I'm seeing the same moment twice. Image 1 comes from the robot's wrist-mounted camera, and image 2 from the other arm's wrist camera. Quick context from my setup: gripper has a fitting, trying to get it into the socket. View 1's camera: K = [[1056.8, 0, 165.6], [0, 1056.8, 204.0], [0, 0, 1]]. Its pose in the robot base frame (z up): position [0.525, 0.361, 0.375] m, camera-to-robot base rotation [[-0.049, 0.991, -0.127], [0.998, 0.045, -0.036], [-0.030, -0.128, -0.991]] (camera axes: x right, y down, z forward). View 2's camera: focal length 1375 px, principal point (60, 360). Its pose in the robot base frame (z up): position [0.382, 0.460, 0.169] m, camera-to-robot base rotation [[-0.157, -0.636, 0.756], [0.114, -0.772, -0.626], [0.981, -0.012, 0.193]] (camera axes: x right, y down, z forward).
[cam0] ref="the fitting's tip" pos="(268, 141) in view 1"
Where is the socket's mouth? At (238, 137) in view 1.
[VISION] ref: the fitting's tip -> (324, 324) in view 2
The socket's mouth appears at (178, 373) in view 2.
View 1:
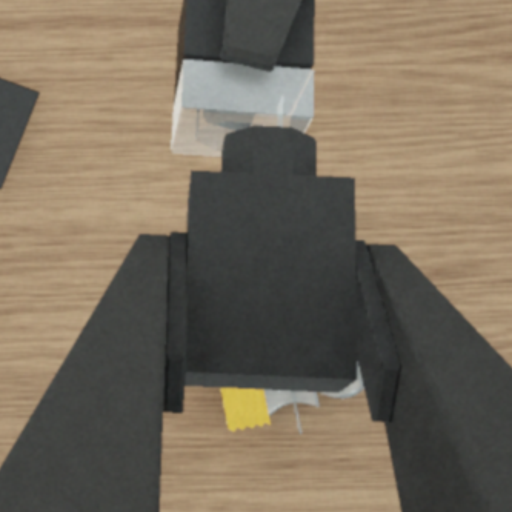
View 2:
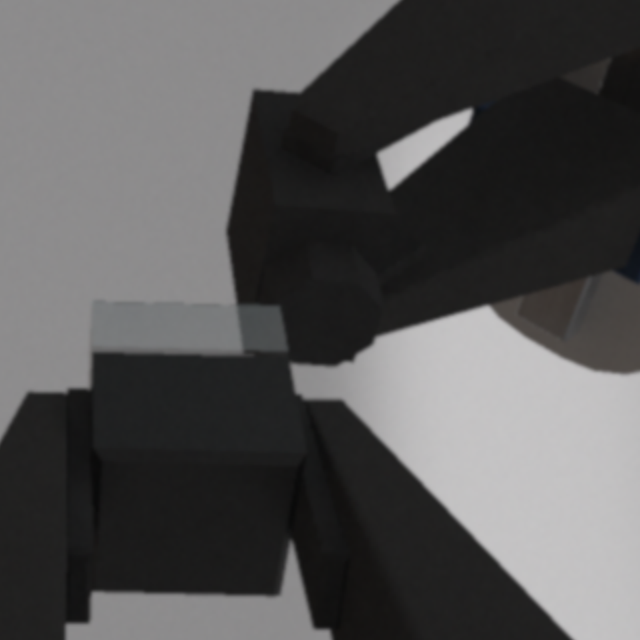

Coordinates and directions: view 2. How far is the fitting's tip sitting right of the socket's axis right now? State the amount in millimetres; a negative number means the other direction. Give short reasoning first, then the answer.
Tip at (324, 324), socket at (178, 373)
Gap along the axis ≈ 6.7 mm
Pushed straight in, it lands at (333, 362)
Its miss has a component of 154.9 px right
Scale that way ≈ 9.21 px/mm
Offset = 154.9 / 9.21 = 16.8 mm
=> +16.8
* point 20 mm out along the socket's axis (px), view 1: (233, 261)
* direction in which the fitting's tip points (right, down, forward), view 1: [0.04, -0.96, 0.29]
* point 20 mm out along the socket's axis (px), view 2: (169, 268)
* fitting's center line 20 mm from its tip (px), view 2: (302, 225)
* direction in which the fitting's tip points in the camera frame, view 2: [-0.01, 0.64, -0.77]
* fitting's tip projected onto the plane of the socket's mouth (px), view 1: (269, 97)
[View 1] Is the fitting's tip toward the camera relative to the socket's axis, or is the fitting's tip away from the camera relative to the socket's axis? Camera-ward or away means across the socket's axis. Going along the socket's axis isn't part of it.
toward
